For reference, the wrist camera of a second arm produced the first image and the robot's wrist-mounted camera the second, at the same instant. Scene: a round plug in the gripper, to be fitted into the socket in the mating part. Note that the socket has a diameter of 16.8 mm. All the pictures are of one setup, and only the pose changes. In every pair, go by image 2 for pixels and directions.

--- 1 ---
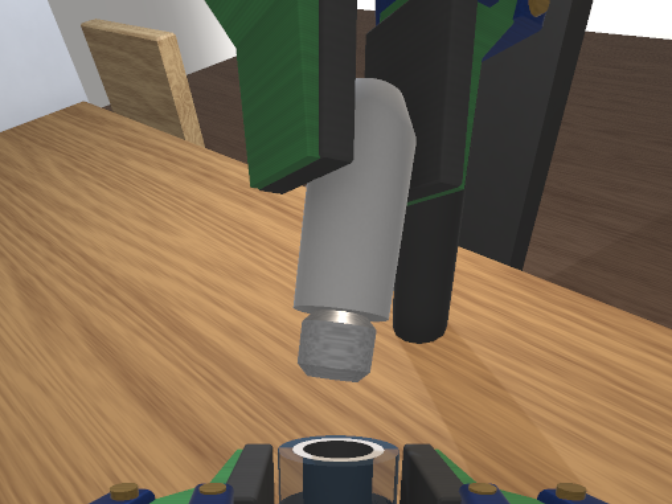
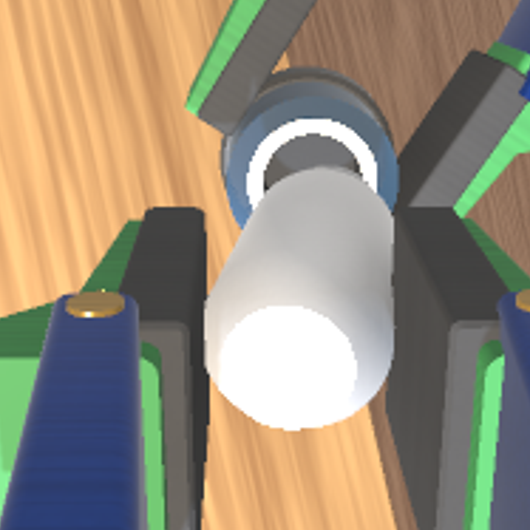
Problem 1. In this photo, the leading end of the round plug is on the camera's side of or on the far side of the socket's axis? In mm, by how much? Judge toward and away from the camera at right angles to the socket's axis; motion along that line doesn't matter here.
1.0 mm to the far side
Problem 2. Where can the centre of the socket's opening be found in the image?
(312, 183)
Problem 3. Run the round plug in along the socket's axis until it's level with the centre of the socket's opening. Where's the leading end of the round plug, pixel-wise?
(321, 186)
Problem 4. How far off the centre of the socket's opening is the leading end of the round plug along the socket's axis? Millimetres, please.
16.4 mm

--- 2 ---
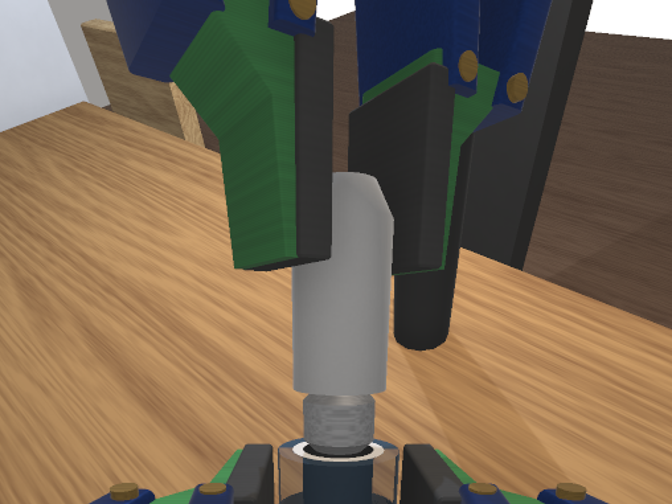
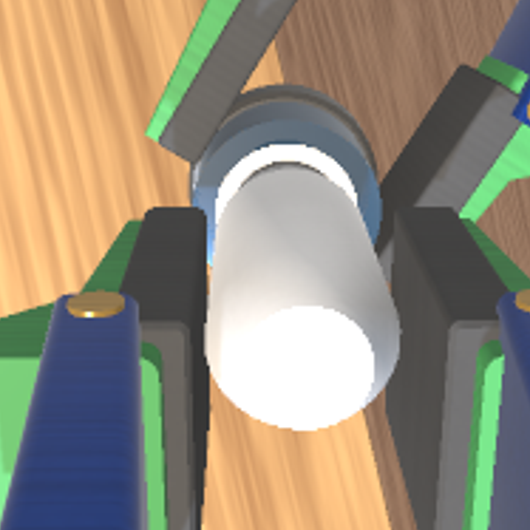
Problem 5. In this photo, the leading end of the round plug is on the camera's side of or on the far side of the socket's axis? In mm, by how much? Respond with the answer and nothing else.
0.1 mm to the camera's side
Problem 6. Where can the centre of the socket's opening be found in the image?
(286, 214)
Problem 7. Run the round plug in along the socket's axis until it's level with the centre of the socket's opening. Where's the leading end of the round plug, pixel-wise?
(286, 213)
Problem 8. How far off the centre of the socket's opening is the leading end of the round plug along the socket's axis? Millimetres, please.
0.2 mm
